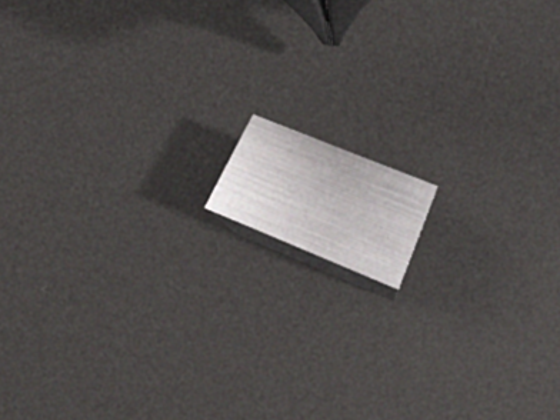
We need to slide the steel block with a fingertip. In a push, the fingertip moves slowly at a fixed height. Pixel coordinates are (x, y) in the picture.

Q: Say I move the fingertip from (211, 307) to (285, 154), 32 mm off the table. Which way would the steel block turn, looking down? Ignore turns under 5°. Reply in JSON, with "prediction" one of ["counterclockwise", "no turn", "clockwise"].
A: {"prediction": "clockwise"}

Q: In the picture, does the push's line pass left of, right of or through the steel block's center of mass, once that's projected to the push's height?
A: Left of it

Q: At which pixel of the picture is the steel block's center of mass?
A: (327, 212)

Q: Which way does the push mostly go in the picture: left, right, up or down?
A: up
